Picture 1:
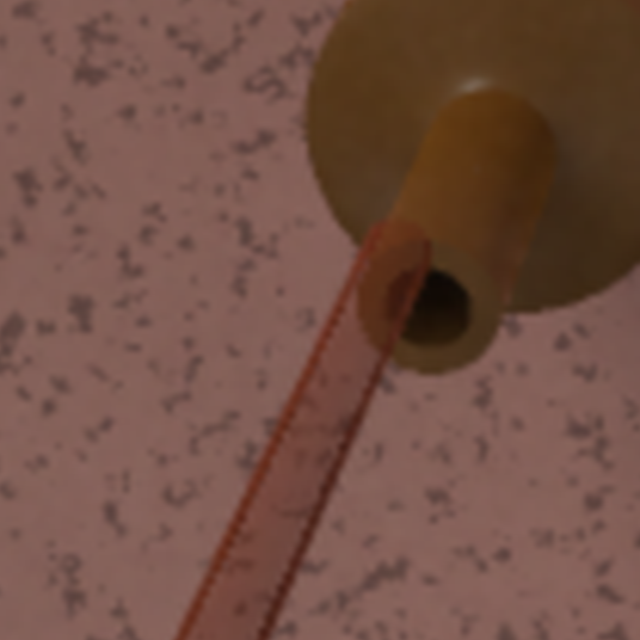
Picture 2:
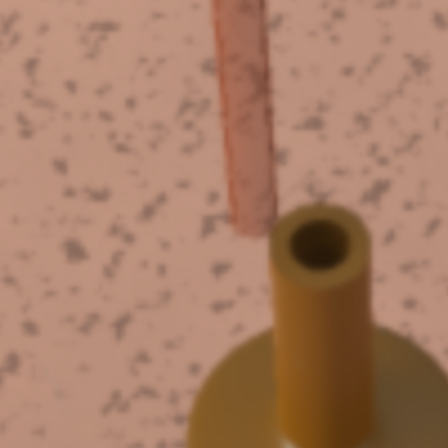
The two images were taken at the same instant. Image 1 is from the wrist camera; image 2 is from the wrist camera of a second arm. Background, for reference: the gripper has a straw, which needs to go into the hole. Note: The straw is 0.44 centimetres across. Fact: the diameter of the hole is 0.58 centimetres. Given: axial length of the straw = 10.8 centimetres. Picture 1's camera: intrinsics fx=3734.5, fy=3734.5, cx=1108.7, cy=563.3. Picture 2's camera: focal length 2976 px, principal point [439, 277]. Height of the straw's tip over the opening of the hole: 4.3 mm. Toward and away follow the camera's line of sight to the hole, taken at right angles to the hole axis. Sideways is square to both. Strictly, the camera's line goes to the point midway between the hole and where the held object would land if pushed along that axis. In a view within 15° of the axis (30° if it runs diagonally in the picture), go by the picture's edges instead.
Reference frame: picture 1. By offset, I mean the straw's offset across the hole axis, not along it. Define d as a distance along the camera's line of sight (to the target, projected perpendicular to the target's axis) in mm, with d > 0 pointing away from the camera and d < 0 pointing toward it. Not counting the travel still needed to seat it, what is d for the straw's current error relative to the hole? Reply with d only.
-4.9
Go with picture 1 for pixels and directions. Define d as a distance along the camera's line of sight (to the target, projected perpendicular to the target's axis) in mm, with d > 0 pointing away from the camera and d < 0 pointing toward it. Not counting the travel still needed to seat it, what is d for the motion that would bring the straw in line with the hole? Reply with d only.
4.9
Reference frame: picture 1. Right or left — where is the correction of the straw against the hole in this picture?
Right
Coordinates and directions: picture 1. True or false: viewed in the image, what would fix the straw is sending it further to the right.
True
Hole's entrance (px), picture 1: [428, 308]
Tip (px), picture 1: [398, 250]
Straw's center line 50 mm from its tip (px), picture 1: [244, 590]
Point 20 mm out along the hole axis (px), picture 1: [378, 429]
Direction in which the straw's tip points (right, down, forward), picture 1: [-0.01, -0.44, 0.90]
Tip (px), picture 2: [254, 218]
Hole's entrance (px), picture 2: [319, 245]
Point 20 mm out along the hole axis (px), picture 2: [314, 116]
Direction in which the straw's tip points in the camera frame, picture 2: [-0.01, 0.55, 0.83]
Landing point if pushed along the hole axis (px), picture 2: [256, 245]
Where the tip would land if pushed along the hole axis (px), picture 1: [408, 226]
